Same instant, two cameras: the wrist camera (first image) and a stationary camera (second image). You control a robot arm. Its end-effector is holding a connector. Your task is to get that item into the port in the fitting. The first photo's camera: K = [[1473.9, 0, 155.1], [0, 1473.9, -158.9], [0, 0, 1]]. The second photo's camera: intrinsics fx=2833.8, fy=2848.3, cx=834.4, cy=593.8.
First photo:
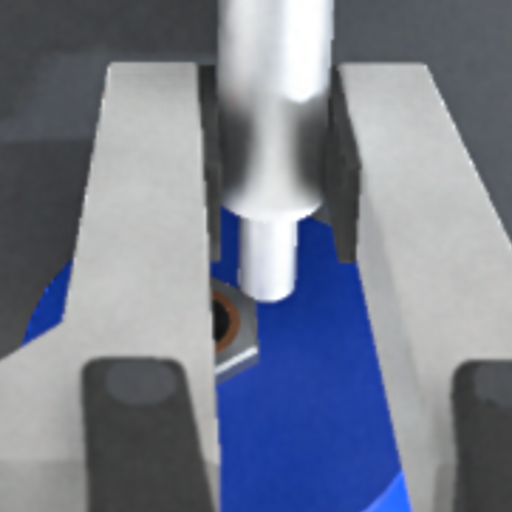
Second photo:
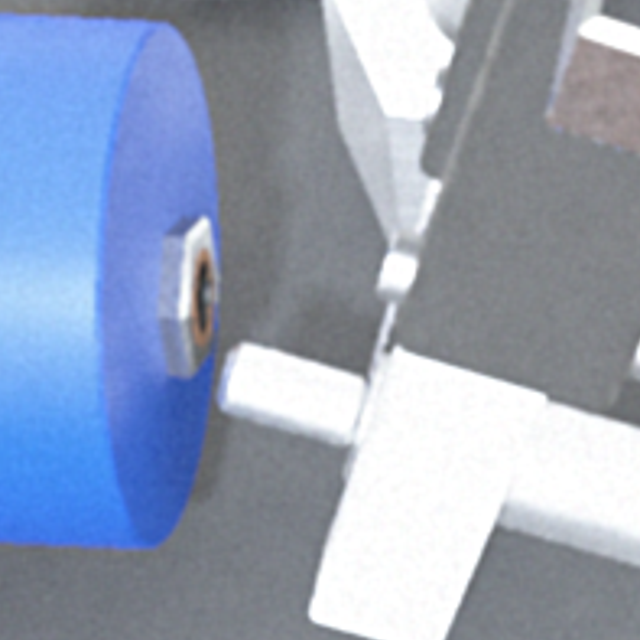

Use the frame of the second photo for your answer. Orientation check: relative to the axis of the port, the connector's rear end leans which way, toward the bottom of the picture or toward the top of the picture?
down
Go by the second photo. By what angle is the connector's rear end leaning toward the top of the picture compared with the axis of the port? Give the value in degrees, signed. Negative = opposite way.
-14.1
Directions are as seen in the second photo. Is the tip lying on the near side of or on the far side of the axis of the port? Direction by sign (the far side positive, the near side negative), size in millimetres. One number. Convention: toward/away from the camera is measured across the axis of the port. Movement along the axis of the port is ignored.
-3.3
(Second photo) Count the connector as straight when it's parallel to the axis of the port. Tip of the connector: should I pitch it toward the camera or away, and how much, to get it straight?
Away, 11.1°
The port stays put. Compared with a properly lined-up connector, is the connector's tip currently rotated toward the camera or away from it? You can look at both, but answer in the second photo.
The tip is rotated 11.1° toward the camera.
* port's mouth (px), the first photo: [200, 321]
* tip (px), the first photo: [266, 289]
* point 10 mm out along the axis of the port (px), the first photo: [197, 256]
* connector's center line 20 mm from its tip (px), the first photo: [272, 106]
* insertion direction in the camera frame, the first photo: [0.04, 0.80, 0.59]
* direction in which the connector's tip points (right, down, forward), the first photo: [-0.01, 0.95, 0.32]
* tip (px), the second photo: [223, 374]
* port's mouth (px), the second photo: [202, 297]
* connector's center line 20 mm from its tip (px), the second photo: [474, 448]
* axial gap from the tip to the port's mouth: 2.5 mm
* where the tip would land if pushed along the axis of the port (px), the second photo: [191, 372]
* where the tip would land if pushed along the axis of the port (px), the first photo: [266, 305]
